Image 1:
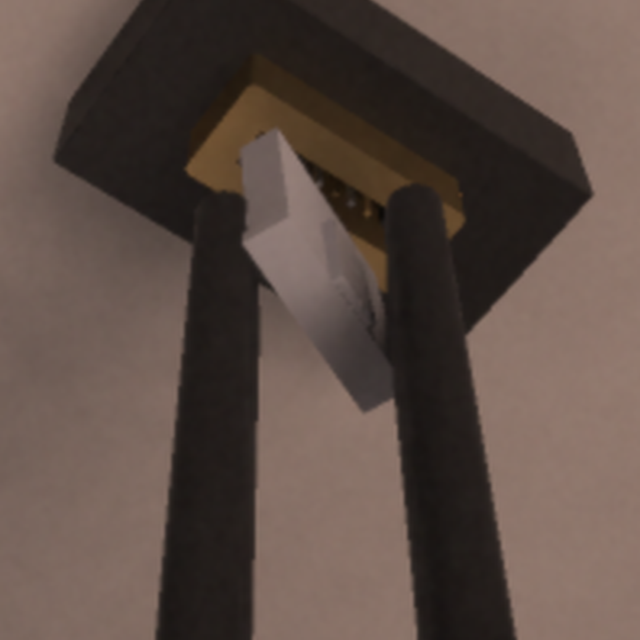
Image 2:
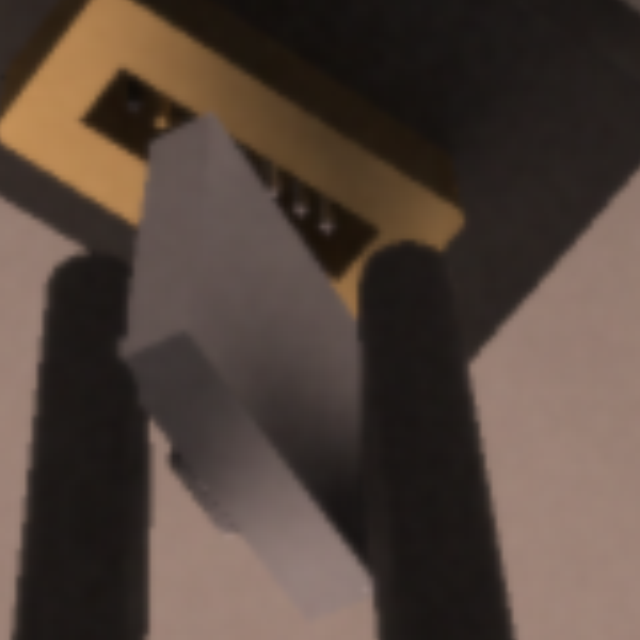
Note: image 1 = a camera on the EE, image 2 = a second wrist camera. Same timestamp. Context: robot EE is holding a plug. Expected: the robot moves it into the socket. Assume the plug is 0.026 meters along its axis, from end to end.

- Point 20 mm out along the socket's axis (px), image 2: [235, 317]
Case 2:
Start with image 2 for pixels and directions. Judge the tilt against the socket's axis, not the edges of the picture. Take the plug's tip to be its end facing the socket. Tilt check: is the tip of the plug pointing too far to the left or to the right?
right
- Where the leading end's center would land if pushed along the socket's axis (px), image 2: [263, 196]
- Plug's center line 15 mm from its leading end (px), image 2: [257, 372]
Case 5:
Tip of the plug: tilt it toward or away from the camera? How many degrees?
Away, 5°
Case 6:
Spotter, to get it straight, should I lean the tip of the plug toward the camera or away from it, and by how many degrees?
Away from the camera, 5°
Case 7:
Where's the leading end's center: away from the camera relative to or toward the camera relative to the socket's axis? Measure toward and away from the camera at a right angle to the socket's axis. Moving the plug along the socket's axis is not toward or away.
Away
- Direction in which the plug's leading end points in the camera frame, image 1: [-0.08, -0.33, 0.94]
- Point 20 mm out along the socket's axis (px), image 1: [331, 283]
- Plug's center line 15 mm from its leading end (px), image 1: [318, 269]
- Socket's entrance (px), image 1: [327, 195]
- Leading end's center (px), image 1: [309, 212]
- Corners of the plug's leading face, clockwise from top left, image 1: [240, 147], [276, 126], [375, 273], [339, 293]
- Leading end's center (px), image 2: [265, 243]
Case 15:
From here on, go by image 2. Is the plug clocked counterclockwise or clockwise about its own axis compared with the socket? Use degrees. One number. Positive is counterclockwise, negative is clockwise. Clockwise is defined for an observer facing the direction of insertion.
-24
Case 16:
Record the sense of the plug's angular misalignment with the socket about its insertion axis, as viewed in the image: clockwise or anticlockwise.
clockwise
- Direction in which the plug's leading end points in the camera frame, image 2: [0.04, -0.50, 0.87]
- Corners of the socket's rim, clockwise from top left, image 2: [121, 65], [382, 230], [338, 282], [78, 121]
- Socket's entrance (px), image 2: [232, 176]
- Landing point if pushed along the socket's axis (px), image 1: [308, 183]
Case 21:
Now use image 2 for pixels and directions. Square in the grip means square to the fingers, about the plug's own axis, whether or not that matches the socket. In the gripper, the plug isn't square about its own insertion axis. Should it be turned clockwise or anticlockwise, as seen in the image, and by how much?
clockwise, 29°
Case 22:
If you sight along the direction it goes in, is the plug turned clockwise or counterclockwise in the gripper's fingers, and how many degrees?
Counterclockwise, 29 degrees
